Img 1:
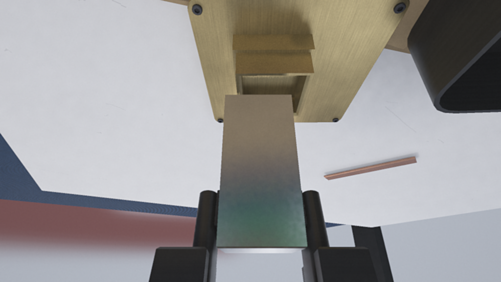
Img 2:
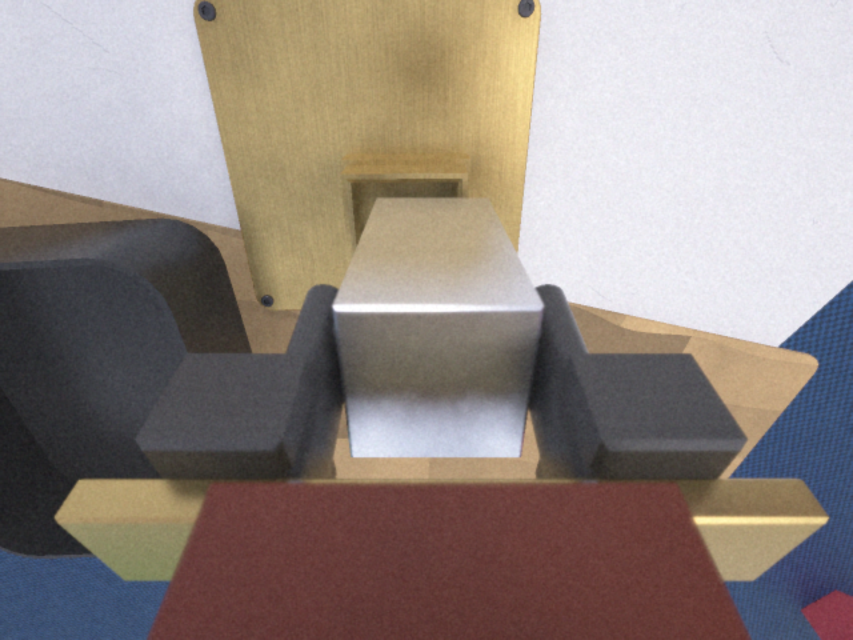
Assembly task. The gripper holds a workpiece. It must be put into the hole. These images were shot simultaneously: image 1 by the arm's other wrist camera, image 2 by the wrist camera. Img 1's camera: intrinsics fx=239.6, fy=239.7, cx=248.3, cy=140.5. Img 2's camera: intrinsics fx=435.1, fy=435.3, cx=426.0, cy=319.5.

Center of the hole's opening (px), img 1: [271, 98]
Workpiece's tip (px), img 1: [257, 112]
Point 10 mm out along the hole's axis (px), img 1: [272, 111]
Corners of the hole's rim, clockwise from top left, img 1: [241, 77], [307, 77], [296, 114], [243, 114]
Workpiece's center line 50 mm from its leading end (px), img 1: [258, 198]
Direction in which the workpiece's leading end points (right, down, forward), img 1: [0.00, -0.88, 0.47]
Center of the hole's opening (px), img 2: [405, 235]
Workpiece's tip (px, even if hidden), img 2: [432, 250]
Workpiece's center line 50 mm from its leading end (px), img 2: [434, 327]
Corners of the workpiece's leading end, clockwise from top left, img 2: [379, 199], [486, 199], [479, 296], [384, 296]
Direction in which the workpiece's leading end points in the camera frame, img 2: [0.00, -0.49, 0.87]
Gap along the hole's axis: 11.6 mm
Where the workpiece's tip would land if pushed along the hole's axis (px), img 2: [431, 239]
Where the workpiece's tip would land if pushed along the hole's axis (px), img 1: [256, 96]

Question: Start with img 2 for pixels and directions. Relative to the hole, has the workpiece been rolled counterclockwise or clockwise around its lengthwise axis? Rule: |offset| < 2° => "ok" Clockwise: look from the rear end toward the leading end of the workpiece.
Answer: ok

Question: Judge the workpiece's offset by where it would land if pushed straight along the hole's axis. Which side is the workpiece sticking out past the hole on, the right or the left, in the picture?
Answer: right

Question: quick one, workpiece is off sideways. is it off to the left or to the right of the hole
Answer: to the right
